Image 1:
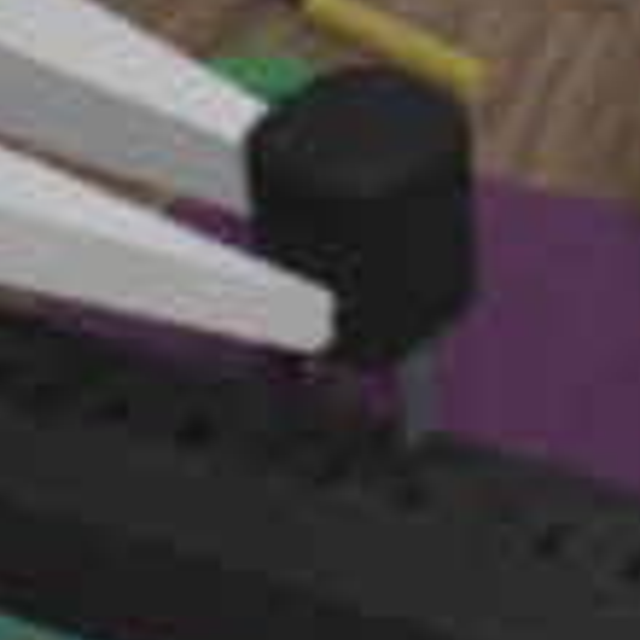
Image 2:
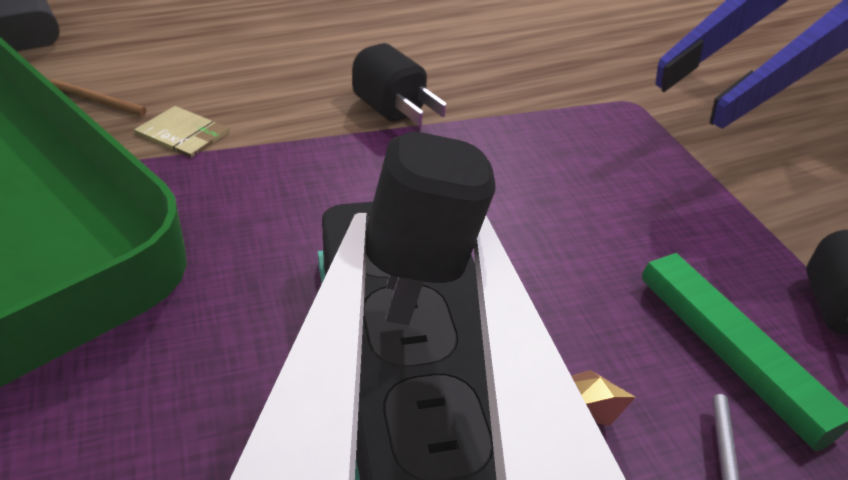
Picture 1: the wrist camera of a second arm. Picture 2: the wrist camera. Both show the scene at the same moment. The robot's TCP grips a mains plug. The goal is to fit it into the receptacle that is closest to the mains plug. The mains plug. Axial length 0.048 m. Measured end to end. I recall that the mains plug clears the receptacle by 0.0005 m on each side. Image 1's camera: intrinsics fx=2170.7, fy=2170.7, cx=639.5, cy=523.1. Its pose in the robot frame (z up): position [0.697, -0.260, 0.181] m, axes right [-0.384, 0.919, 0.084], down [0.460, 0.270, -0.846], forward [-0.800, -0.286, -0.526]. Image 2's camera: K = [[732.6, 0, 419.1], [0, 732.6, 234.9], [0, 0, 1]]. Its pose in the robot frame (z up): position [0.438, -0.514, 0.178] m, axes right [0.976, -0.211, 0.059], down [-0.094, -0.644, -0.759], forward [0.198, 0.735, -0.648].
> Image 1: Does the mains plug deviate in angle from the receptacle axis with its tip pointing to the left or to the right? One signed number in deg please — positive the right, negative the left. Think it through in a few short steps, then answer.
Tip at (381, 422)
30 mm back along its center line: (365, 239)
If it were straight, that would be at (386, 219)
The difference has a component of 20.7 px to the left
At about 7.92 px/mm, that's 20.7 / 7.92 = 2.6 mm
Its top leans asin(2.6 / 30) = 5° that way, so its tip points to the right
So: 5
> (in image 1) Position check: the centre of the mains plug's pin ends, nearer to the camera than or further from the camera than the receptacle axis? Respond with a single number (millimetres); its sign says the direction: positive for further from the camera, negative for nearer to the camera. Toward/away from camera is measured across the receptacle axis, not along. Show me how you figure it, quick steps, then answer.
Image 1: tip at (381, 422), receptacle at (368, 484)
Image 2: tip at (397, 305), receptacle at (409, 322)
Let g be the gap along the axis, d the offset away from image 1's camera, and s the offset to the right in image 1
s ≈ 1.6 mm
In image 1 it looks 8.4 mm out along the axis: 0.86 g + 0.52 d = 8.4
In image 2 it looks 4.4 mm out along the axis: 0.68 g - 0.5 d + 0.54 s = 4.4
Solving: g = 7.7 mm, d = 3.4 mm
So: 3.4
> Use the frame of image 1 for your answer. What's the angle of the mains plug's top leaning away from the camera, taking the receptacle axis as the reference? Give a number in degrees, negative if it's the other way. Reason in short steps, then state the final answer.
Tip at (381, 422)
30 mm back along its center line: (365, 239)
If it were straight, that would be at (386, 219)
The difference has a component of 16.7 px nearer to the camera
At about 3.29 px/mm, that's 16.7 / 3.29 = 5.1 mm
Its top leans asin(5.1 / 30) = 10° that way, so its tip points further from the camera
So: -10
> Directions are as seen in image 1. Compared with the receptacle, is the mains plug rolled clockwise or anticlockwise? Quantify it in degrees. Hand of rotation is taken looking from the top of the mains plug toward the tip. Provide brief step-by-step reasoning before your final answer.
Across its tip, its midline runs from (341, 403) to (422, 442)
Matched to the receptacle, that would run from (335, 409) to (428, 436)
So it's rolled about 11° clockwise
So: clockwise, 11 degrees
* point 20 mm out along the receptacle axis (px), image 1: (371, 354)
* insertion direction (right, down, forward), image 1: [-0.08, 0.85, 0.53]
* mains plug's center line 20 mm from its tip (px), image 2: (414, 249)
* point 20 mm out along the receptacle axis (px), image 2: (413, 270)
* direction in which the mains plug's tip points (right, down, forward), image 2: [-0.24, 0.76, 0.60]
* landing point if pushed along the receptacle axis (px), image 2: (395, 325)
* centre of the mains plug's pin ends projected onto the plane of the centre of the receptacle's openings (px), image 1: (380, 471)
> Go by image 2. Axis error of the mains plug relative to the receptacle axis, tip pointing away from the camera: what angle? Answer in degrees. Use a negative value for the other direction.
-3
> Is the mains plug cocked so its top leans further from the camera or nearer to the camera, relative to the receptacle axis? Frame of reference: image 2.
further
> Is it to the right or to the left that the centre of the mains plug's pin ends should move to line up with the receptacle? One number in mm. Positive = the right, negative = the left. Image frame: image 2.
3.7
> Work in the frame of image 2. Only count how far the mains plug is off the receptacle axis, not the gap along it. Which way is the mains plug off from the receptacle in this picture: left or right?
left
